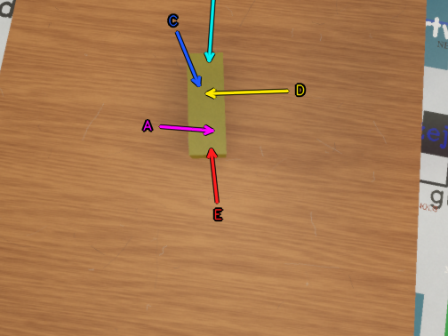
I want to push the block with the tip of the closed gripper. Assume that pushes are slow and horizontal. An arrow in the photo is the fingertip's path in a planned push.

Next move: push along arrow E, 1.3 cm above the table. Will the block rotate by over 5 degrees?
No
